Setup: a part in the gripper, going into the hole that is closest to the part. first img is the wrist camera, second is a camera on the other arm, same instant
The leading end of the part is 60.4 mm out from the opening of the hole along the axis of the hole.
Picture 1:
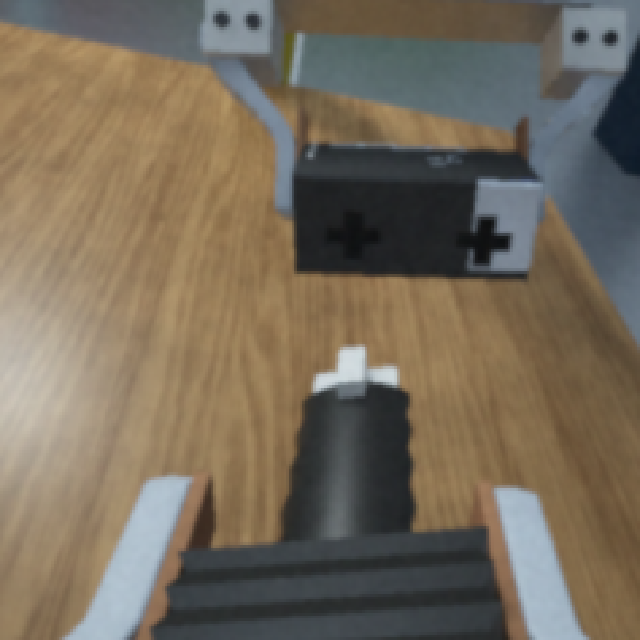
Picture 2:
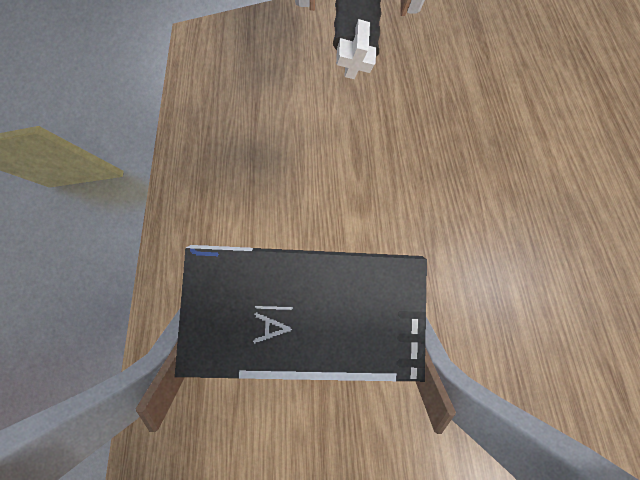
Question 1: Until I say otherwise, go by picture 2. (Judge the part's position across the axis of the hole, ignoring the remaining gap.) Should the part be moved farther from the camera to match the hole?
Yes

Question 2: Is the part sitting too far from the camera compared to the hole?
No

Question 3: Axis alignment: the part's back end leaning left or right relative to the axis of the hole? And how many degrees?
right, 1°

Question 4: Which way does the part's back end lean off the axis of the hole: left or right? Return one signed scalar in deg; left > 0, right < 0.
-1

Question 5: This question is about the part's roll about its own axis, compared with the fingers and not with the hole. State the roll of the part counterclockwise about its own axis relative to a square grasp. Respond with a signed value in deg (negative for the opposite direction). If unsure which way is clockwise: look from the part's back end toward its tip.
11

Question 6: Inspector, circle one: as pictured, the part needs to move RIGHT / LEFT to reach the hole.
Right

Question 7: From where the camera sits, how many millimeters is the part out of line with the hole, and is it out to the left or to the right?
2.7 mm, to the left

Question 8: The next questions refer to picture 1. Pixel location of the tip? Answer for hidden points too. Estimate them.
[358, 380]

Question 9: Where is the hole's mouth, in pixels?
[353, 237]

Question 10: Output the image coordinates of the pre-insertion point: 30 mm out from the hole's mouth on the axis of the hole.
[347, 295]

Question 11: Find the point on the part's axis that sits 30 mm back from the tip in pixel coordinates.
[345, 543]

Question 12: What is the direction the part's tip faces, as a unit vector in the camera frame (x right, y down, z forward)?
[0.00, -0.47, 0.88]

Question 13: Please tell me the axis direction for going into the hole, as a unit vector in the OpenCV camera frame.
[-0.02, -0.47, 0.88]

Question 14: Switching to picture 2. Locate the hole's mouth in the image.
[356, 252]

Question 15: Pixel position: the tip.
[355, 64]

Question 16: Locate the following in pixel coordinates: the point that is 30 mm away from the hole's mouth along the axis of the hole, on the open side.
[360, 159]

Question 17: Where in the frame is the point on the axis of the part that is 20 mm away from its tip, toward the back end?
[358, 7]

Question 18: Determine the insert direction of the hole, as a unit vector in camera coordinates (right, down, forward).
[-0.05, 1.00, -0.06]

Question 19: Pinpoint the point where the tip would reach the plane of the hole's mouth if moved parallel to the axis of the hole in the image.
[348, 252]

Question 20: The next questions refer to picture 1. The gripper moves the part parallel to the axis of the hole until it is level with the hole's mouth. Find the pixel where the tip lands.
[366, 232]

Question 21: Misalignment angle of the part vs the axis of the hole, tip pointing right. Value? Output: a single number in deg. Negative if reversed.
1
